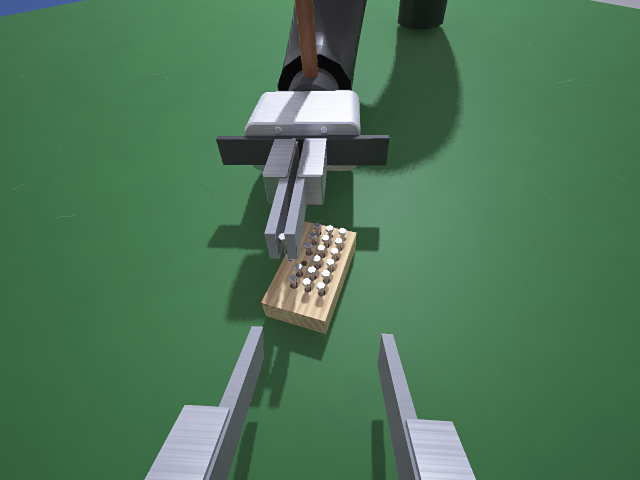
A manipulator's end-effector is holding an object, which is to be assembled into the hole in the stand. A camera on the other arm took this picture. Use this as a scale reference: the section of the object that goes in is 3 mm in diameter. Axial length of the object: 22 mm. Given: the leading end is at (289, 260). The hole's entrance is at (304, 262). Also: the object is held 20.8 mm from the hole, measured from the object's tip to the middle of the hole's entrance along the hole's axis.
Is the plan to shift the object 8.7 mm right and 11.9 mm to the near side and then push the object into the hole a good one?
Not yet. That move goes the wrong way. Swing the object's top 3 degrees right, pivoting on its leading end. Shift the object 8.7 mm right and 11.9 mm to the far side. Then push it straight in.
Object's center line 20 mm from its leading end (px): (283, 239)
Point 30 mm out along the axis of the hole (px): (300, 233)
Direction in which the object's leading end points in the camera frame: [0.10, 0.62, 0.78]
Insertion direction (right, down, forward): [0.05, 0.64, 0.76]
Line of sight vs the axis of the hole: 37 degrees
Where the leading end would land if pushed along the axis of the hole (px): (293, 279)
